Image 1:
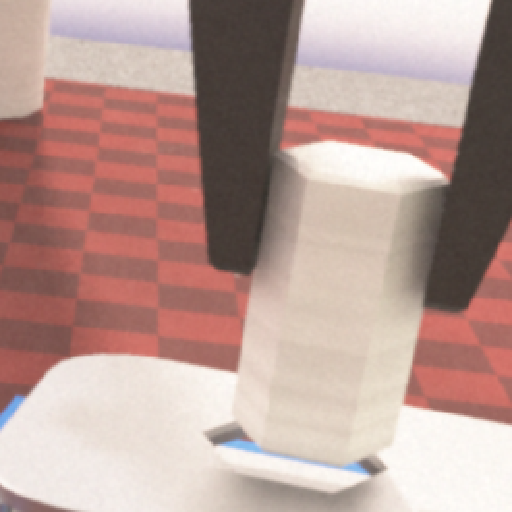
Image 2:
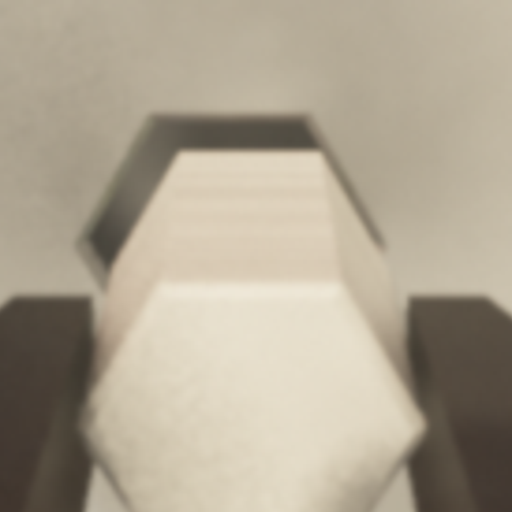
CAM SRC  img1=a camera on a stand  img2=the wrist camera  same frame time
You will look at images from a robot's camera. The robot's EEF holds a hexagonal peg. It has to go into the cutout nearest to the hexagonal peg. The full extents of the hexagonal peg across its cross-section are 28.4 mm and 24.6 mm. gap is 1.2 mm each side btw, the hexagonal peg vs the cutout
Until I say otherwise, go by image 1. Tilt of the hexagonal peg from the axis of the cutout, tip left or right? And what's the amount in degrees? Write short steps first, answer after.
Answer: Tip at [309, 435]
30 mm back along its center line: [342, 266]
If it were straight, that would be at [342, 266]
The difference has a component of 0.0 px right
At about 6.17 px/mm, that's 0.0 / 6.17 = 0.0 mm
Its back end leans asin(0.0 / 30) = 0° that way
Answer: 0 degrees
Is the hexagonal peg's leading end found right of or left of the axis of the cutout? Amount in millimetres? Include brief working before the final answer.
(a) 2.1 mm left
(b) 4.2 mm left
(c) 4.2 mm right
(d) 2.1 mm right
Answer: Tip at [309, 435], cutout at [294, 450]
Gap along the axis ≈ 3.6 mm
Pushed straight in, it lands at [306, 454]
Its miss has a component of 11.9 px right
Scale that way ≈ 5.77 px/mm
Offset = 11.9 / 5.77 = 2.1 mm
Answer: d
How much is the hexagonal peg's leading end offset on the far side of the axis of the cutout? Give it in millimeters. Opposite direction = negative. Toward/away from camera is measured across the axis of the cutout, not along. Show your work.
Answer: Image 1: tip at [309, 435], cutout at [294, 450]
Image 2: tip at [250, 263], cutout at [230, 246]
Let g be the gap along the axis, d the offset away from image 1's camera, and s the offset to the right in image 1
s ≈ 2.1 mm
In image 1 it looks 3.0 mm out along the axis: 0.92 g + 0.38 d = 3.0
In image 2 it looks 1.7 mm out along the axis: 0.28 g - 0.96 d - 0.09 s = 1.7
Solving: g = 3.6 mm, d = -0.9 mm
Answer: -0.9
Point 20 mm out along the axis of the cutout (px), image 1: [315, 341]
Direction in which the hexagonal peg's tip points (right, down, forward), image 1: [-0.11, 0.86, 0.50]
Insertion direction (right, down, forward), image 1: [-0.11, 0.86, 0.50]
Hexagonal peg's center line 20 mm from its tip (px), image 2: [250, 324]
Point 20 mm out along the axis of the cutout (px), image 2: [228, 304]
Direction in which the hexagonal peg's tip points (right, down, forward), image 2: [0.00, -0.31, 0.95]
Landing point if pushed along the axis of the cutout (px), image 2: [250, 253]
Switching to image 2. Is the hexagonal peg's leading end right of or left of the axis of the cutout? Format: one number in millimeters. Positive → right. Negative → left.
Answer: +2.1
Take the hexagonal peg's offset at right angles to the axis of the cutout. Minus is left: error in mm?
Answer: 2.1 mm
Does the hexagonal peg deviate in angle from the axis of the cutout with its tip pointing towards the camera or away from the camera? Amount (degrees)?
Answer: 0 degrees
